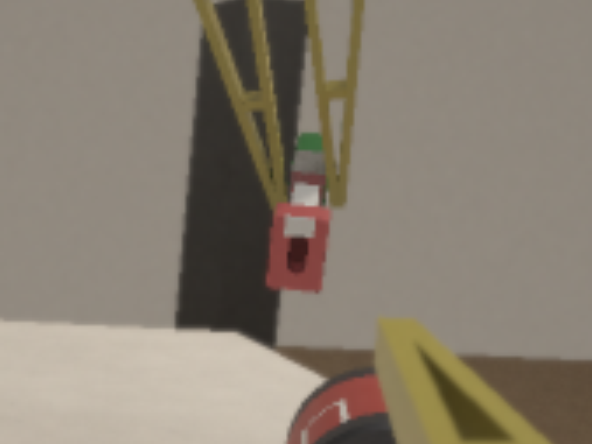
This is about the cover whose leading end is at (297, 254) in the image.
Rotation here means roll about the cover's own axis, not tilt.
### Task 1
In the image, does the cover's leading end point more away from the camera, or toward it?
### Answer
toward
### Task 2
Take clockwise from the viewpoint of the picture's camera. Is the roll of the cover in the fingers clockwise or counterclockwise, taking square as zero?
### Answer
clockwise
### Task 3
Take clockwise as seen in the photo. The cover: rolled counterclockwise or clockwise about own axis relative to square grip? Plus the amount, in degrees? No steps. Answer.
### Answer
13° clockwise
